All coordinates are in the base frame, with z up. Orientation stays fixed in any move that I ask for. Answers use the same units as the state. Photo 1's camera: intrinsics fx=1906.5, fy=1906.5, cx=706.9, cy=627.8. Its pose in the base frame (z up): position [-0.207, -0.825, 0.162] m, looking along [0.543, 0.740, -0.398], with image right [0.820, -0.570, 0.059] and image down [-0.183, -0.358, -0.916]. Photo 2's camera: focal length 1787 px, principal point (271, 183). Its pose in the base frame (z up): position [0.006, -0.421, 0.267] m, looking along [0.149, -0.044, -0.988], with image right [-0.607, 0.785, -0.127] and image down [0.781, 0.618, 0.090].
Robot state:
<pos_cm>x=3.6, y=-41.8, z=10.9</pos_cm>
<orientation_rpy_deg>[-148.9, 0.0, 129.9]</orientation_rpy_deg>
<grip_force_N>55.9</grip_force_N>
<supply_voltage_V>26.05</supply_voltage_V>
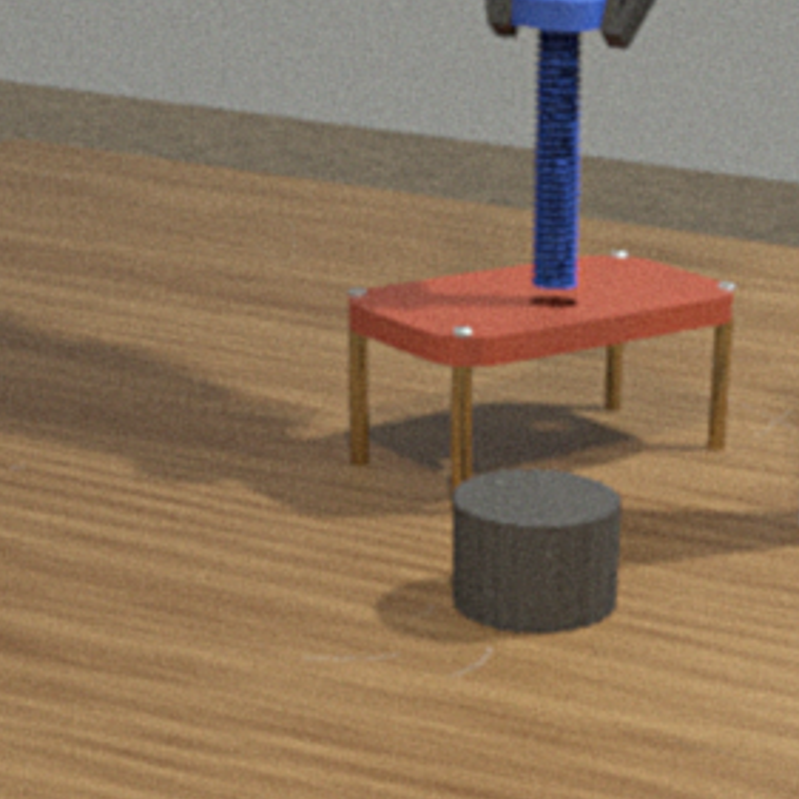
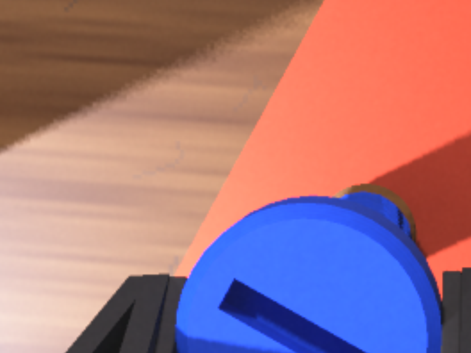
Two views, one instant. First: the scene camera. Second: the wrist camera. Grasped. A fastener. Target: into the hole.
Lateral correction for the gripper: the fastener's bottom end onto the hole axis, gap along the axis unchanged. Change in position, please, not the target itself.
x=0.0, y=0.0, z=0.0

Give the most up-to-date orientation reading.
[-148.9, 0.0, 129.9]

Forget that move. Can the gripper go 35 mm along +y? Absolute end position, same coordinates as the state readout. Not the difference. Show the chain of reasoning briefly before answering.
Now at x=3.6, y=-41.8, z=10.9
Move by x=0.0, y=3.5, z=0.0
x: 3.6 + 0.0 = 3.6
y: -41.8 + 3.5 = -38.3
z: 10.9 + 0.0 = 10.9
Answer: x=3.6, y=-38.3, z=10.9
